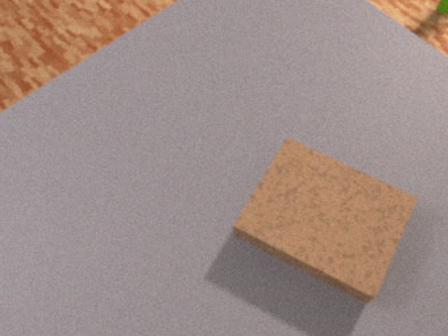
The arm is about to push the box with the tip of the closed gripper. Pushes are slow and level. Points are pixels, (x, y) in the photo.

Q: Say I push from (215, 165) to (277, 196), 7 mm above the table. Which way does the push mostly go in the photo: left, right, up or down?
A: right

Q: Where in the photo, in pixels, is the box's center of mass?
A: (324, 217)

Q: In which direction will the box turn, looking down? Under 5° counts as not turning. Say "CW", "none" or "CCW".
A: none
